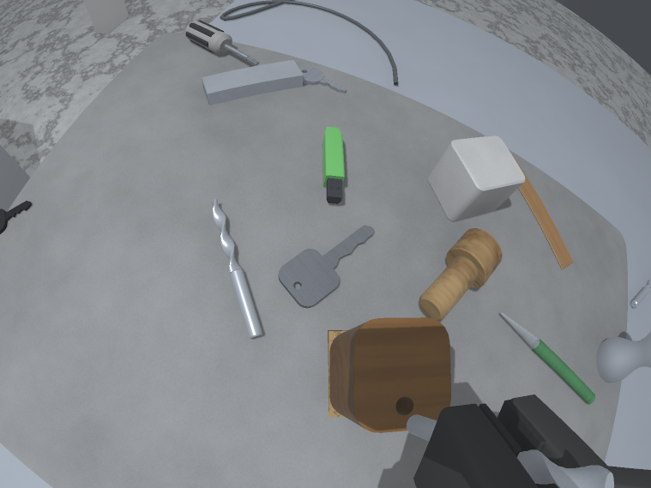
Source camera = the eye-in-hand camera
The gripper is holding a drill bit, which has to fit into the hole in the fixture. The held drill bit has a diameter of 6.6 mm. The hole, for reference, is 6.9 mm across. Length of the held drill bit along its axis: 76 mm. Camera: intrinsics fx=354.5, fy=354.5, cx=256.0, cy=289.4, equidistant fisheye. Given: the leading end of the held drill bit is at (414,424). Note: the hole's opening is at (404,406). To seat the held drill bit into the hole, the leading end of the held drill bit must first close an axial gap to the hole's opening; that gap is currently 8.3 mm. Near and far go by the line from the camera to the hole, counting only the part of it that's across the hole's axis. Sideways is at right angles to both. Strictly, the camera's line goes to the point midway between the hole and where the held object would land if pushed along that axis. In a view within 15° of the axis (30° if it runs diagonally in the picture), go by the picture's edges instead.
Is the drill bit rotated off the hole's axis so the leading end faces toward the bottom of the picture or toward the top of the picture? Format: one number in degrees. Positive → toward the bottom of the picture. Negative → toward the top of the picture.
-1
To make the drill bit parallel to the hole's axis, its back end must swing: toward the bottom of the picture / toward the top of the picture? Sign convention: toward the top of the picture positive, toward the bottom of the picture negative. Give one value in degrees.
+1
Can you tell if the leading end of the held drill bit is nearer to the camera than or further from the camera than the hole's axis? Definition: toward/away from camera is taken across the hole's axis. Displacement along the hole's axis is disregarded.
further
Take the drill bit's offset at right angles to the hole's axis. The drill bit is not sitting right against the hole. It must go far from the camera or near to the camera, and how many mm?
Near to the camera, by 2.1 mm.
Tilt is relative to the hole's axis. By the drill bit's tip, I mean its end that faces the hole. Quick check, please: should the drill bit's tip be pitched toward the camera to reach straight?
No
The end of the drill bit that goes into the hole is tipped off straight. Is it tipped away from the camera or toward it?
toward
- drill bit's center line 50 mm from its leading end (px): (512,459)
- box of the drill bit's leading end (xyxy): [407, 416, 421, 431]
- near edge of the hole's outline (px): (396,403)
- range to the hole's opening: 13.0 cm
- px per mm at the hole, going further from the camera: 2.5
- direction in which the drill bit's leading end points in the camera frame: [-0.02, 0.18, 0.98]
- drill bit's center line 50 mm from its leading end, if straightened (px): (506,454)
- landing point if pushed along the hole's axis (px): (405,420)
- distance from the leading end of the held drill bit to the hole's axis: 5.3 mm
